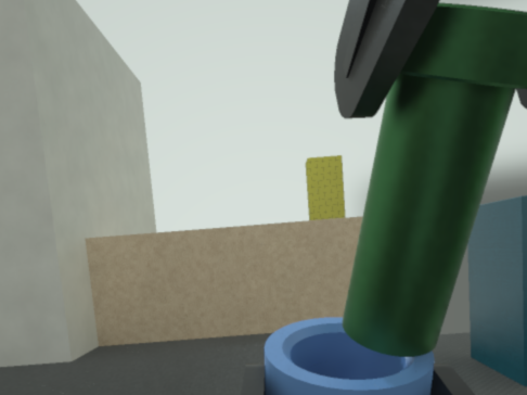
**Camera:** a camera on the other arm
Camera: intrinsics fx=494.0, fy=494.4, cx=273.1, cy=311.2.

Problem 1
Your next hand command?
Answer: Tilt the grasped round peg's rear end 7° left and 6° away from the camera, pivoting on its tip. Shift the grasped round peg 10.0 mm left and 4.1 mm toward the camera. Then slide it straight in.
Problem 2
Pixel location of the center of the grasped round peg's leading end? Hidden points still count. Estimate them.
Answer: (388, 330)
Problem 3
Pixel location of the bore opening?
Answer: (347, 347)
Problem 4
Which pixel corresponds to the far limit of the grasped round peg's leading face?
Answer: (389, 309)
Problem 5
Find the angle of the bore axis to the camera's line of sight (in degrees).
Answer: 65
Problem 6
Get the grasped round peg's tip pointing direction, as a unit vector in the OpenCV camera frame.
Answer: [-0.10, 0.87, 0.48]
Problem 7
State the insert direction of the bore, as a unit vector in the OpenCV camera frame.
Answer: [0.00, 0.93, 0.36]
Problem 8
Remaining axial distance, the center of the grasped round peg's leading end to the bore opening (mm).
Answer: 4.0 mm
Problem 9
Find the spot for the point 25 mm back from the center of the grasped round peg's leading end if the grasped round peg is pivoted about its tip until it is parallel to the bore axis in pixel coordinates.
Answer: (397, 233)
